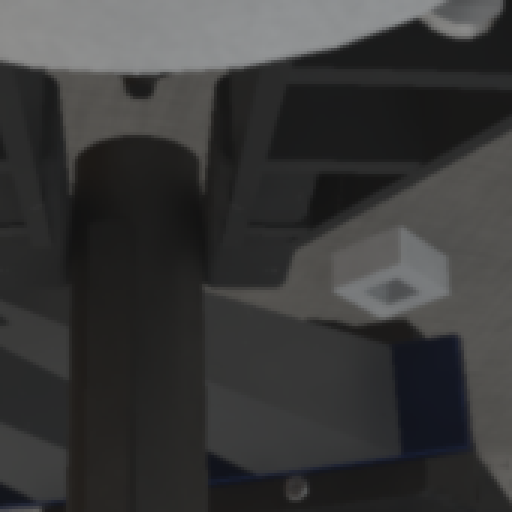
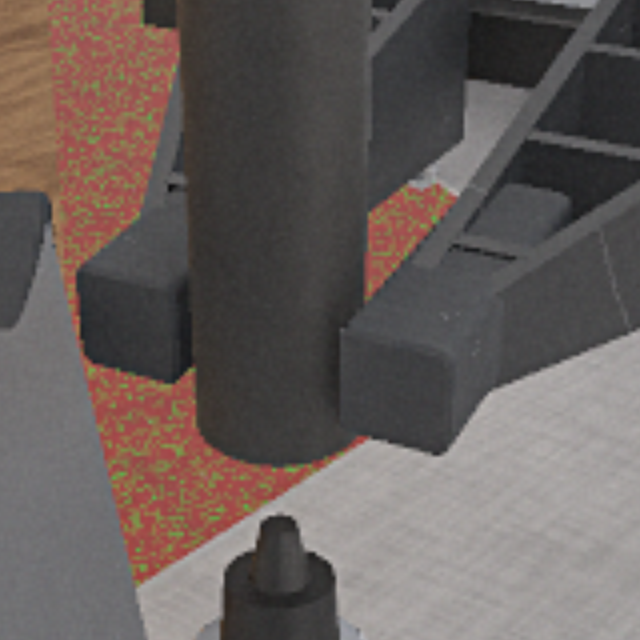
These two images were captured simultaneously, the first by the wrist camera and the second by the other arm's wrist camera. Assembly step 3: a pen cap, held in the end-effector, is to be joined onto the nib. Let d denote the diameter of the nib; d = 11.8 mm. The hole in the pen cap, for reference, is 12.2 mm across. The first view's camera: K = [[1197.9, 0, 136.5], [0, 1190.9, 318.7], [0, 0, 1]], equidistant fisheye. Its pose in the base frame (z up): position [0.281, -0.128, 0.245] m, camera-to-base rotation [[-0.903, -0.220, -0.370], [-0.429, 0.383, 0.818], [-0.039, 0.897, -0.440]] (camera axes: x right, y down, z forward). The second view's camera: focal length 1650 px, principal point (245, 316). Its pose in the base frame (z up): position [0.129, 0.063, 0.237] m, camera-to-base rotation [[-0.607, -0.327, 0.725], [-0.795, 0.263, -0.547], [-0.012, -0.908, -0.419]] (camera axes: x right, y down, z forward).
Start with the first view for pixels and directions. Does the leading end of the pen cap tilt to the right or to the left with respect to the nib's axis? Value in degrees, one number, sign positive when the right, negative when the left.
-2

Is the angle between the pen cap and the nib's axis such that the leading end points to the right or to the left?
left

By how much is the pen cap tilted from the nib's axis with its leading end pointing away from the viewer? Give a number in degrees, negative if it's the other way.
-5

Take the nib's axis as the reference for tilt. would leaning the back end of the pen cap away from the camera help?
no

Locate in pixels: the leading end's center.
(137, 164)

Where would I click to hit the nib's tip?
(139, 90)

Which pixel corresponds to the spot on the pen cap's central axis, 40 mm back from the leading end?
(137, 492)

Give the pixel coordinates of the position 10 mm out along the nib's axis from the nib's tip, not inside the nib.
(136, 156)

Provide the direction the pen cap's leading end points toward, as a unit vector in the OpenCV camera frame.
[0.00, -0.94, 0.35]

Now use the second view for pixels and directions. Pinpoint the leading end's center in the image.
(279, 419)

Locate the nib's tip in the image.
(279, 524)

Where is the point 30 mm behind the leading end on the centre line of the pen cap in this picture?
(275, 113)

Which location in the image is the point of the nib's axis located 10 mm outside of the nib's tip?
(278, 430)

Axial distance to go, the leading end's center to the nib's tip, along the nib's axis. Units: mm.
11.1 mm

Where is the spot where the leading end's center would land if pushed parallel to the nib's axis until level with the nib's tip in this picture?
(280, 525)

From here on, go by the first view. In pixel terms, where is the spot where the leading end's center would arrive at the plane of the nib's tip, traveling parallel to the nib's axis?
(140, 90)
